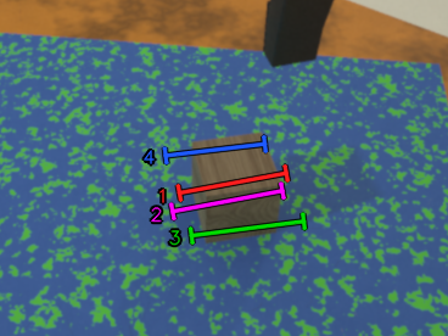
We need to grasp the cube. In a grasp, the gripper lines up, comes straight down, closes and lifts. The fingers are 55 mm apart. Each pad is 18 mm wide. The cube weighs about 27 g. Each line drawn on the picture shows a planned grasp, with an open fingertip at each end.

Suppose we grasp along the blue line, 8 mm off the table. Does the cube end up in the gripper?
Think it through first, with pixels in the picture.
Open fingertips: (165, 155) and (264, 143)
Way in: clear.
Between the pads: nothing. They close 10 mm to the side of it.
Answer: No
